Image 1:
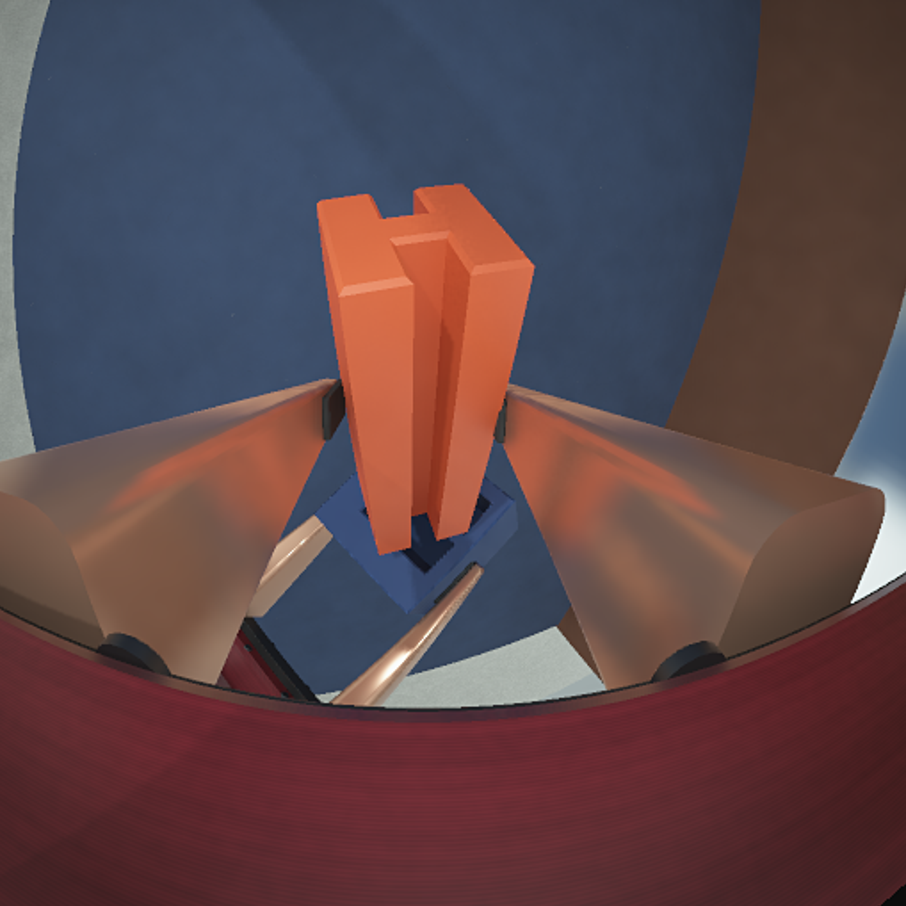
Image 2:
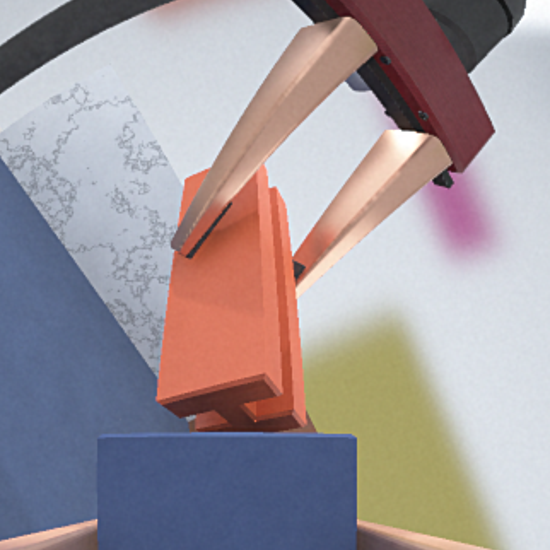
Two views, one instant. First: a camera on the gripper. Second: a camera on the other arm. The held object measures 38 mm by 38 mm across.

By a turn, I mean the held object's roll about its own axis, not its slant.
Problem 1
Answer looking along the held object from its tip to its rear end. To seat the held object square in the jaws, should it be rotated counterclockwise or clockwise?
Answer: counterclockwise
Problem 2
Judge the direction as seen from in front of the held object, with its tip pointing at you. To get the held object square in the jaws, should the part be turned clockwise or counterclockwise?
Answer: counterclockwise
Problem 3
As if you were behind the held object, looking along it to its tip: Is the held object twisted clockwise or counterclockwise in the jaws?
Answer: counterclockwise
